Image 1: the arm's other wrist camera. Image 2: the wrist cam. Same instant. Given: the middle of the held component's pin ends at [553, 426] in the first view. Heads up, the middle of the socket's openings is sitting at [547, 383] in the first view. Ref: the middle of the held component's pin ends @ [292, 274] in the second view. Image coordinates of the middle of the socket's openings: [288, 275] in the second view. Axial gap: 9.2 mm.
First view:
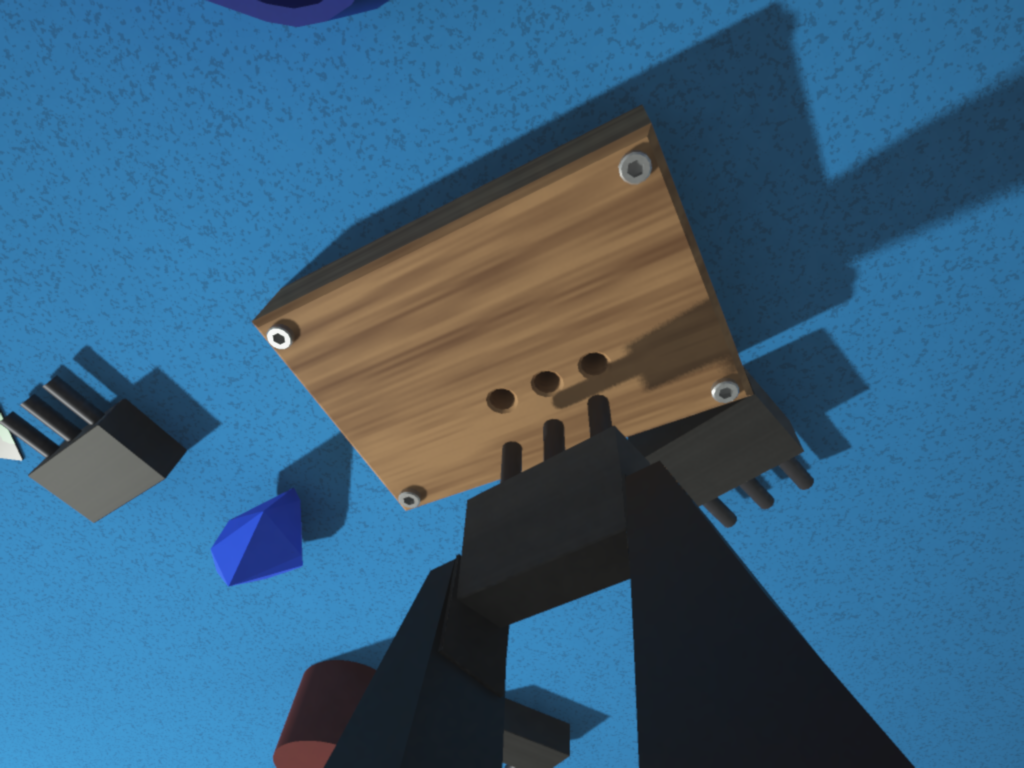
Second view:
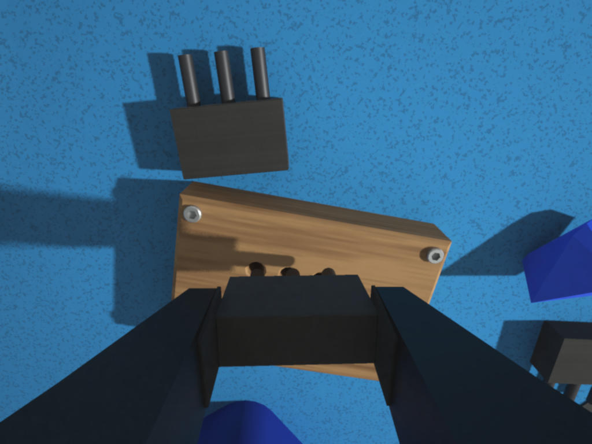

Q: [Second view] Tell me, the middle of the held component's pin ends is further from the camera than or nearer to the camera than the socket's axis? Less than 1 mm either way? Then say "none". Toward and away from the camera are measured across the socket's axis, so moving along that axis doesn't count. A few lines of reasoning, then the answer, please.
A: The second view: leading end at [292, 274], socket at [288, 275]
The first view: leading end at [553, 426], socket at [547, 383]
Let g be the gap along the axis, d the offset away from the second view's camera, and s the offset to the right in the second view
s ≈ 1.7 mm
In the second view it looks -0.3 mm out along the axis: 0.49 g + 0.87 d - 0.01 s = -0.3
In the first view it looks 9.6 mm out along the axis: 0.56 g - 0.65 d + 0.51 s = 9.6
Solving: g = 9.2 mm, d = -5.5 mm
Answer: Nearer
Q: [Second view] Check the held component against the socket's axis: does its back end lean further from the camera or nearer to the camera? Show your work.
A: If it were straight, the held component would be seen about 29° from end-on
It's seen about 22° from end-on
Its back end leans 29 - 22 = 7° nearer to the camera, so its leading end points further from the camera
Answer: Nearer
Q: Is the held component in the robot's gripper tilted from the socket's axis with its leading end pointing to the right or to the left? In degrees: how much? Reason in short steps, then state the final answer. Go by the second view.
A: Leading end at [292, 274]
30 mm back along its center line: [295, 319]
If it were straight, that would be at [292, 331]
The difference has a component of 3.1 px to the right
At about 3.87 px/mm, that's 3.1 / 3.87 = 0.8 mm
Its back end leans asin(0.8 / 30) = 2° that way, so its leading end points to the left
Answer: Left, 2°
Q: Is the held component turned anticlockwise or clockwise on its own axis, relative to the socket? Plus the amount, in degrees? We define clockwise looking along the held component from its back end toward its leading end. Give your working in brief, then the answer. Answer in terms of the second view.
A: Across its leading end, its midline runs from [250, 275] to [334, 274]
Matched to the socket, that would run from [251, 268] to [333, 281]
So it's rolled about 11° anticlockwise
Answer: Anticlockwise, 11°
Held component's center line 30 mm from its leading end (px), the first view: [556, 536]
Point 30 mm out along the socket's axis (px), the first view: [542, 470]
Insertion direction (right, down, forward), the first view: [0.08, -0.56, 0.83]
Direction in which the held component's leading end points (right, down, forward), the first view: [0.03, -0.64, 0.77]
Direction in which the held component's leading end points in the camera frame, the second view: [-0.03, -0.24, 0.97]
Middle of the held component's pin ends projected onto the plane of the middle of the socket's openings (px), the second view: [292, 262]
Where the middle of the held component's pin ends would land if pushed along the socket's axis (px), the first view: [554, 402]
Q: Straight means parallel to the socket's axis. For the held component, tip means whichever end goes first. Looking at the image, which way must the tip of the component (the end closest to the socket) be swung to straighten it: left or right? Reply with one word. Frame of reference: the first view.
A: right
